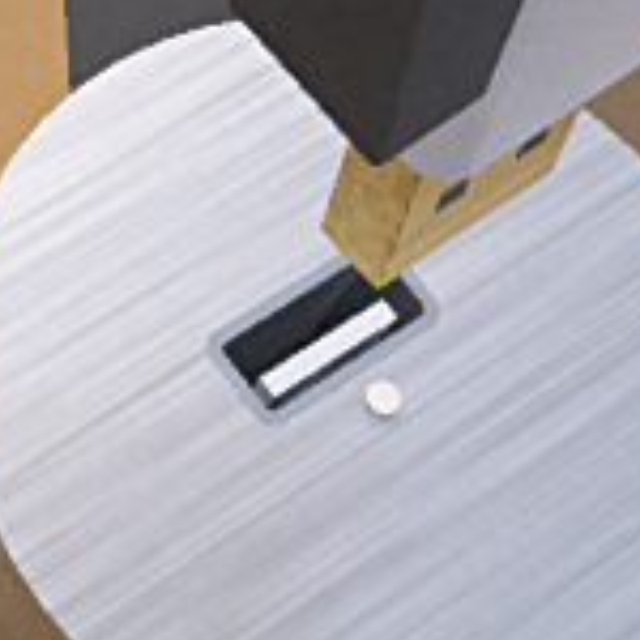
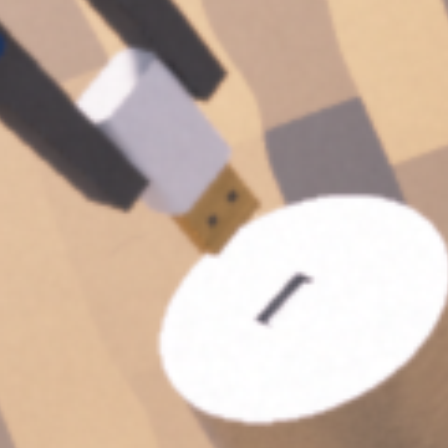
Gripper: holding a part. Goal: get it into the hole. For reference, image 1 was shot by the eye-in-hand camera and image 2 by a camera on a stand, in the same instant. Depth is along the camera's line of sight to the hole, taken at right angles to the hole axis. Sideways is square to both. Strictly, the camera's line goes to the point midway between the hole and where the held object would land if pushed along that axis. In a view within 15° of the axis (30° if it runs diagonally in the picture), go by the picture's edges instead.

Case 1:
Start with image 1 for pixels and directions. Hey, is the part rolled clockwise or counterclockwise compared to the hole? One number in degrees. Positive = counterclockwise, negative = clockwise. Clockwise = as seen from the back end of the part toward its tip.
0

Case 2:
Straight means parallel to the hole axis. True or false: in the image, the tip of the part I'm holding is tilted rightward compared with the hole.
True

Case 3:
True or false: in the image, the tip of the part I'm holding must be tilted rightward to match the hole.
False

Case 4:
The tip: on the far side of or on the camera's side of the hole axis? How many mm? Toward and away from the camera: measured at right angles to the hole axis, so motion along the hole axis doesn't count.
3 mm to the camera's side
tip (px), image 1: (436, 200)
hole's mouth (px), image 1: (324, 329)
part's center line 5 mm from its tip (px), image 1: (458, 143)
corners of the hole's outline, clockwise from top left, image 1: (217, 347), (376, 247), (428, 311), (270, 414)
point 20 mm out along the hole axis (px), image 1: (456, 155)
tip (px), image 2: (232, 230)
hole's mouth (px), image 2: (283, 299)
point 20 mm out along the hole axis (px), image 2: (237, 216)
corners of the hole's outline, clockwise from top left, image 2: (296, 269), (317, 277), (271, 329), (249, 321)
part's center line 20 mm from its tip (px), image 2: (164, 146)
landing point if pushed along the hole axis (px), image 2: (279, 314)
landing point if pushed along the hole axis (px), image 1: (303, 373)
